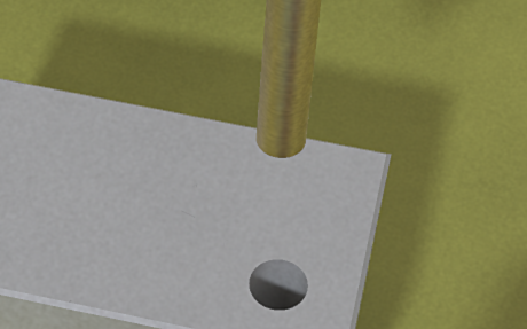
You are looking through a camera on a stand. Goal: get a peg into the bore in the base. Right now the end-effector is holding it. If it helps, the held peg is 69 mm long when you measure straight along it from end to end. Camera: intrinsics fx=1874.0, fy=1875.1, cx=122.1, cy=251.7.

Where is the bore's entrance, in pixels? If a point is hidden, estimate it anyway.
(278, 284)
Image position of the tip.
(281, 139)
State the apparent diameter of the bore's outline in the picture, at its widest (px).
59
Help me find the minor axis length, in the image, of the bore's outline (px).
50
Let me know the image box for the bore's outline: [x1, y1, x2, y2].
[249, 259, 307, 310]
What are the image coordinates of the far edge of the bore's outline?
(281, 259)
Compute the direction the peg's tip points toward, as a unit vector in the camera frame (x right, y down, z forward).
[0.01, 0.60, 0.80]
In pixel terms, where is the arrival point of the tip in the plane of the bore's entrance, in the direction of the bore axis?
(266, 272)
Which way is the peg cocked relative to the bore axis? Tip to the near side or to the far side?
near side
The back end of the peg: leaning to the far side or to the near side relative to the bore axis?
far side
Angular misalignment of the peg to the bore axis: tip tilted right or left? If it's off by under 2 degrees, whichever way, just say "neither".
neither
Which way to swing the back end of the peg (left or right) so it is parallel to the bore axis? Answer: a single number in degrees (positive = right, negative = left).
1
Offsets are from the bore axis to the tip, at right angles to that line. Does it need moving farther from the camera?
No.
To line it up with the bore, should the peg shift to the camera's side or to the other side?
the camera's side
